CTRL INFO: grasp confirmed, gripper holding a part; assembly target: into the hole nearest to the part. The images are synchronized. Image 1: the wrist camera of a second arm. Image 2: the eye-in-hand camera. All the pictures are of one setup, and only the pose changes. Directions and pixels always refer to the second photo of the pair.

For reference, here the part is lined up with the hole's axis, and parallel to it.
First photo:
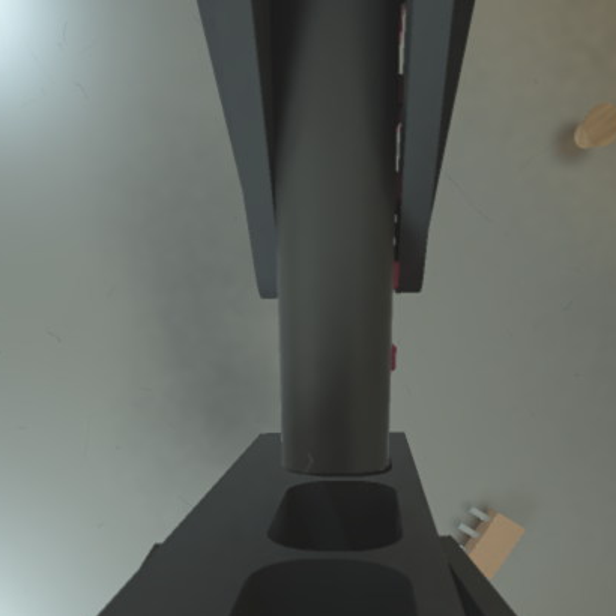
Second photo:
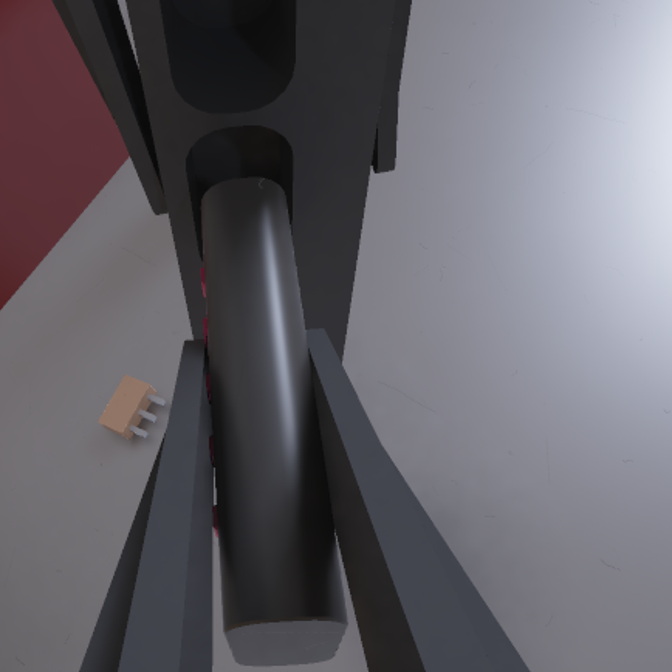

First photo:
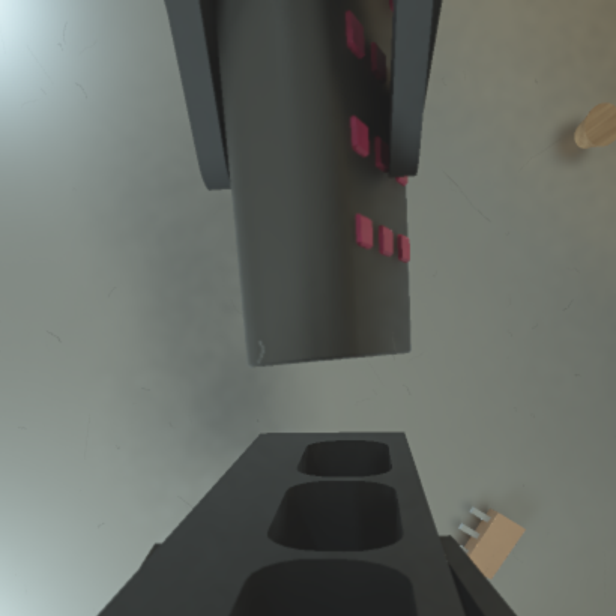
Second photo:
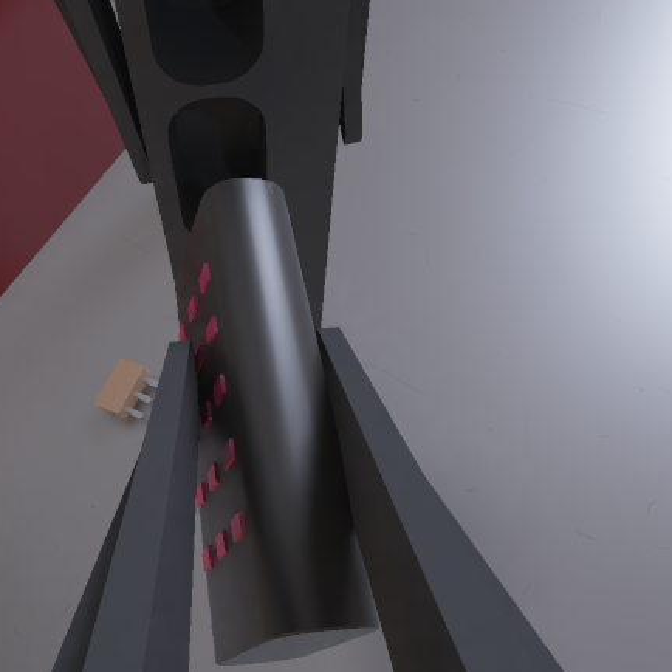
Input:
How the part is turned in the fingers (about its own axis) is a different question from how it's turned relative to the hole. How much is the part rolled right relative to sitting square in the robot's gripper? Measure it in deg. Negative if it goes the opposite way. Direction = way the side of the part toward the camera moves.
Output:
18
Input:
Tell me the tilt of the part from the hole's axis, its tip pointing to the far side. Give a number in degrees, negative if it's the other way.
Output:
-3
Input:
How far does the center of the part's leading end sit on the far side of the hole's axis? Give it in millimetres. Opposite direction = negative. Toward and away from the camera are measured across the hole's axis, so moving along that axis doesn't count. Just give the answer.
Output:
-6.7
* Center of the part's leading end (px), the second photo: [225, 244]

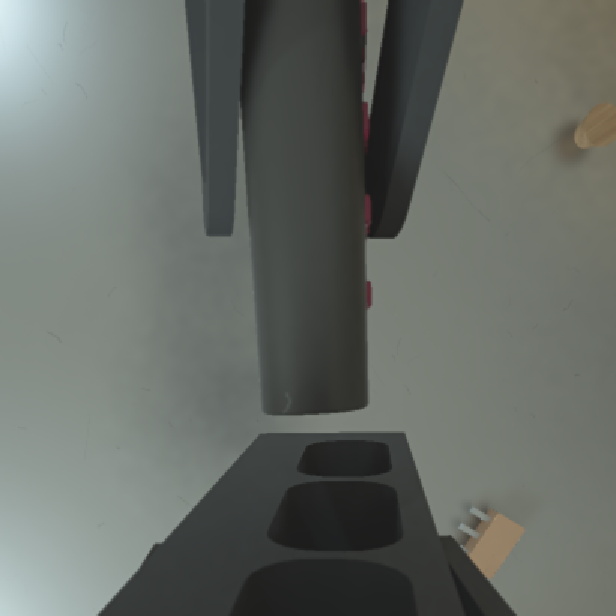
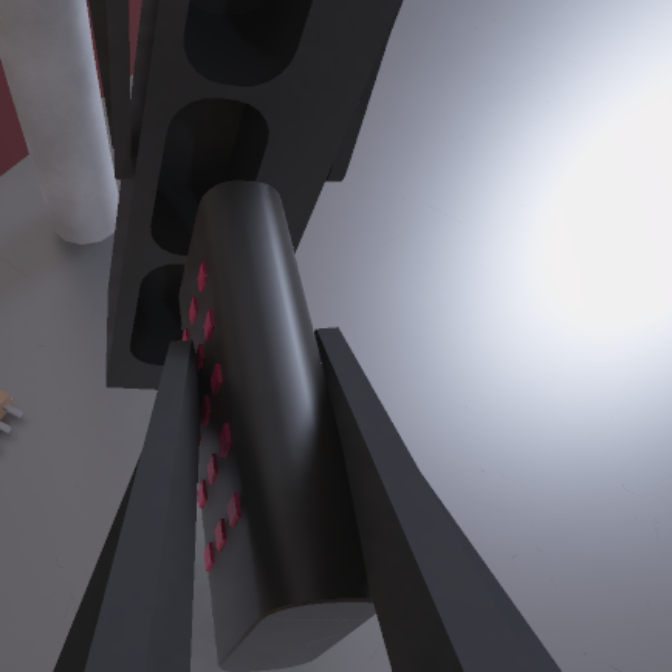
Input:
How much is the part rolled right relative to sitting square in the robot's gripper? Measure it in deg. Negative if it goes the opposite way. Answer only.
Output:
16
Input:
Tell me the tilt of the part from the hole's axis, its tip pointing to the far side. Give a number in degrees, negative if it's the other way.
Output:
-1
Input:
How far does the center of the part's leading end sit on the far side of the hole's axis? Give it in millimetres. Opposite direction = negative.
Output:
2.2
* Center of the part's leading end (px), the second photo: [226, 253]

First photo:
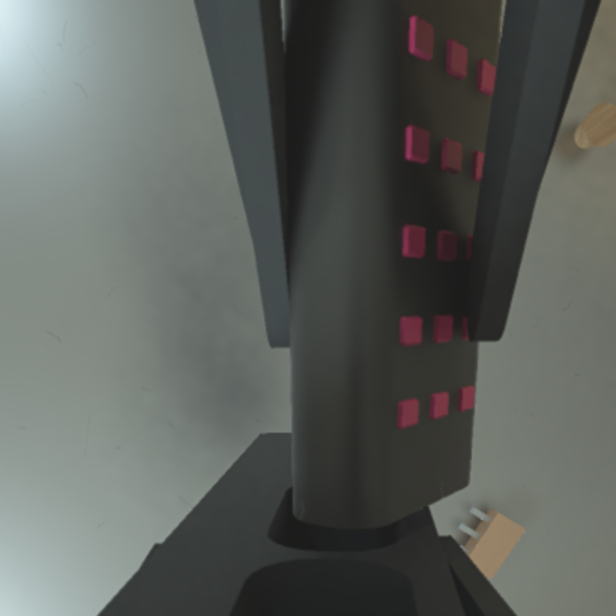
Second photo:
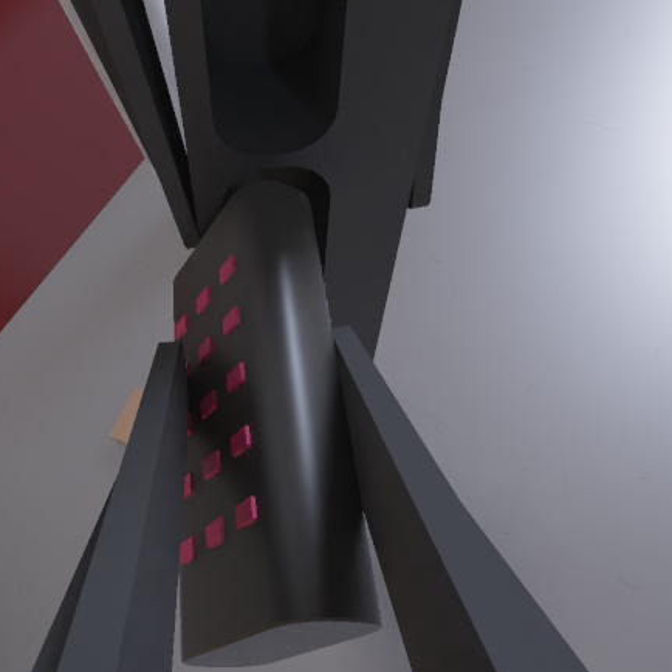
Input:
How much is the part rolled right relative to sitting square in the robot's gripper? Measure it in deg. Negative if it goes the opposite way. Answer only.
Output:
32
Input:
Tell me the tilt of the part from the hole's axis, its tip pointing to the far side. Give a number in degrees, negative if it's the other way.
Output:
0
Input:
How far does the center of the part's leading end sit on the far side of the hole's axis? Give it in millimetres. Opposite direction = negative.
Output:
-5.0
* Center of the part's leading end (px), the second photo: [237, 248]

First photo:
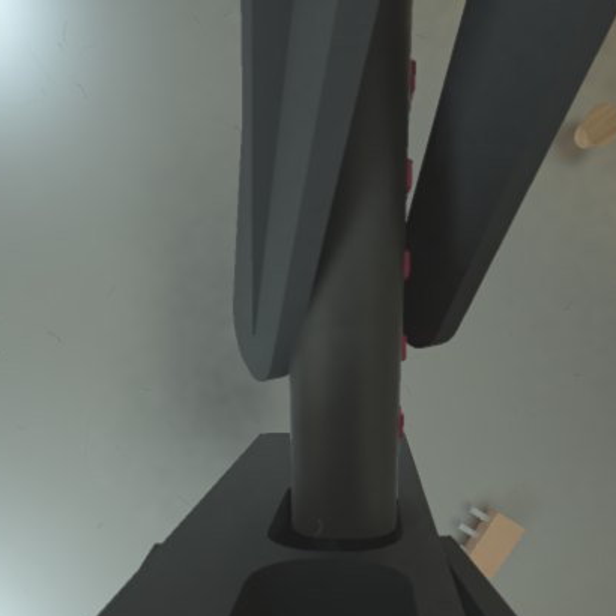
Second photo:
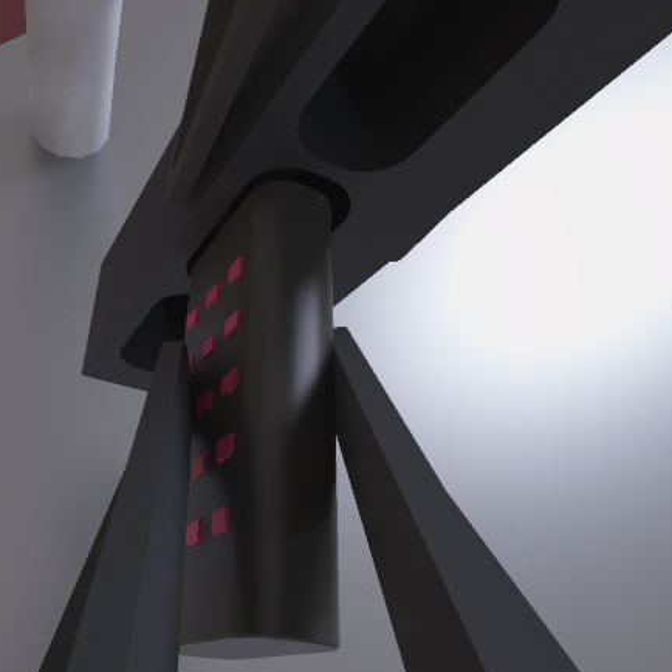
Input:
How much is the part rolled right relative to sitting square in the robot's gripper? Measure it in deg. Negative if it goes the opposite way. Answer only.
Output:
30
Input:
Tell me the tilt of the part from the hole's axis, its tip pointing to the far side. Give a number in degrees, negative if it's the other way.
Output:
0
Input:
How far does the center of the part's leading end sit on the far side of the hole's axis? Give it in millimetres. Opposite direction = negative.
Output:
-0.7
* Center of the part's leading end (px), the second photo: [255, 243]
